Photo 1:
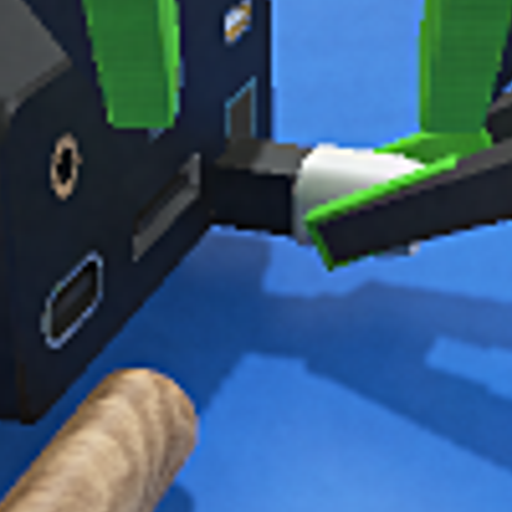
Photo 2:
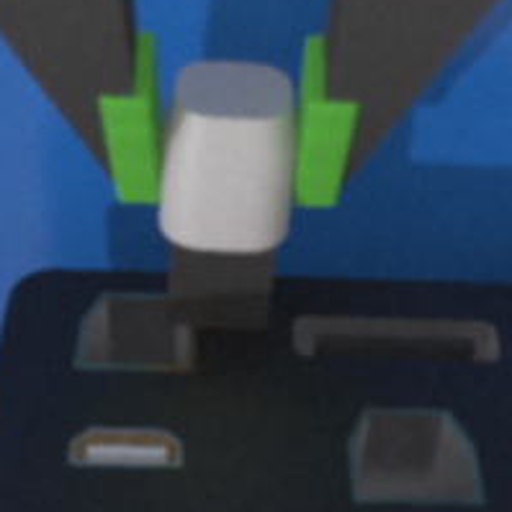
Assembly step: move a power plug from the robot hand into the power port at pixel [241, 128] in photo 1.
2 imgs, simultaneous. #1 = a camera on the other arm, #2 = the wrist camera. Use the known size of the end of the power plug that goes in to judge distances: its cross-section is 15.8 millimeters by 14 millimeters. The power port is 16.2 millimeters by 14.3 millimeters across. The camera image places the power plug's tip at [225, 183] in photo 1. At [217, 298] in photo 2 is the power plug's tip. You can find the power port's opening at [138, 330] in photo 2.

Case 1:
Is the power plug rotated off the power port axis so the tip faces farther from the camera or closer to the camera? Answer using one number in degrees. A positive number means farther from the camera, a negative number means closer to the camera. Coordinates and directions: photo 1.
1
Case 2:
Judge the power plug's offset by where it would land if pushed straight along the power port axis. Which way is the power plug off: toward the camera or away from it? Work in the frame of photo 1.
Toward the camera, 9 mm.
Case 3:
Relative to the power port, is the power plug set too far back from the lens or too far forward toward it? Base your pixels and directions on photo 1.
Too far forward toward the lens, 9 mm.
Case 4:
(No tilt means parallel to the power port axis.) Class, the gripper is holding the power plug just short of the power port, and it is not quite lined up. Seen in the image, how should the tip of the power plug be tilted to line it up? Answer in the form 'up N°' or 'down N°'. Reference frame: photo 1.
down 3°
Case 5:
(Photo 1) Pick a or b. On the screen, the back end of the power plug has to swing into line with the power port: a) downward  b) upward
b
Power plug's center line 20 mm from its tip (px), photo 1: [321, 196]
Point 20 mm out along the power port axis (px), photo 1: [335, 136]
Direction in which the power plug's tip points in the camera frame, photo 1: [-0.96, -0.12, 0.26]
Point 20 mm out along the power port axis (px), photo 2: [136, 236]
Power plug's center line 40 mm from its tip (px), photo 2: [233, 91]
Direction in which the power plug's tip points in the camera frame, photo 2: [-0.09, 0.81, 0.58]
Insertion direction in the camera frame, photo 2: [-0.06, 0.78, 0.62]
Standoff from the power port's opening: 1 mm
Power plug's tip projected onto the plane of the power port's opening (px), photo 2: [217, 301]
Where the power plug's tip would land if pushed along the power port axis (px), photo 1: [222, 182]
